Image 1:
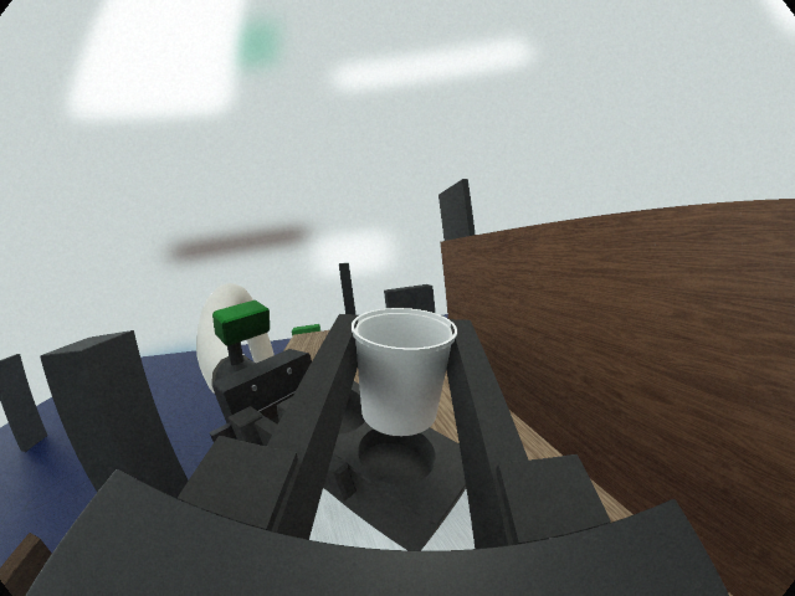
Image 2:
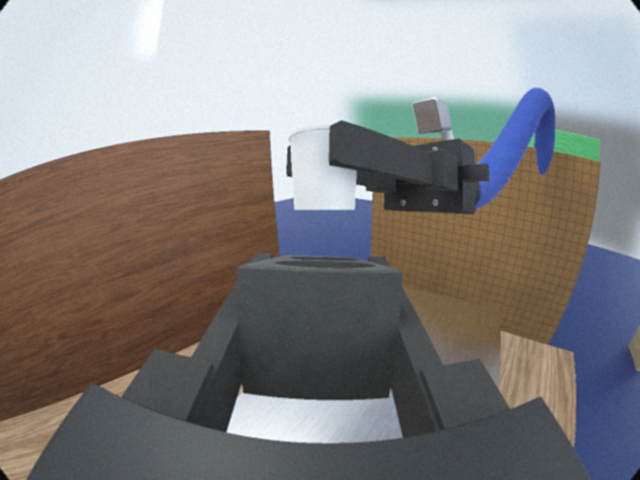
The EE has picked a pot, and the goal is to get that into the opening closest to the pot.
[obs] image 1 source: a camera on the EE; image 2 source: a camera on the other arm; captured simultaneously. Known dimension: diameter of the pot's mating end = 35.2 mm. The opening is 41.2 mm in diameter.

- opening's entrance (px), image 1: x=397, y=452
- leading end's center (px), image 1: x=399, y=411
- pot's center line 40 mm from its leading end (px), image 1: x=403, y=334
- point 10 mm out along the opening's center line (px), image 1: x=400, y=441
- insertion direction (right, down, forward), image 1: [-0.14, 0.91, 0.40]
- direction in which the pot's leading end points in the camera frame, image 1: [-0.04, 0.95, 0.30]
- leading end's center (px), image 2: x=324, y=209
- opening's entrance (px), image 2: x=323, y=258
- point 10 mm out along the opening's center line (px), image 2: x=324, y=241
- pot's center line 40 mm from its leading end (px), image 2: x=324, y=143
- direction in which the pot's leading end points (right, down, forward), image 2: [0.00, 0.99, 0.12]
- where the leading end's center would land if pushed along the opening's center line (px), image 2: x=323, y=258
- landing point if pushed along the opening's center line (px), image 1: x=391, y=447
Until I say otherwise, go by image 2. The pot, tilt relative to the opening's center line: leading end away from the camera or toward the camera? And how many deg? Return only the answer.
away, 9°
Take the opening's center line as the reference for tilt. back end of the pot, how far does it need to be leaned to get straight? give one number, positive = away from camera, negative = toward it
+9°
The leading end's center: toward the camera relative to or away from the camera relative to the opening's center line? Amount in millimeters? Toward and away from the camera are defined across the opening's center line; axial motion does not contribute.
toward, 4 mm
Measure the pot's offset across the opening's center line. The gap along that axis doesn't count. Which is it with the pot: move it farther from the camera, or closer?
Move it farther from the camera, 4 mm.
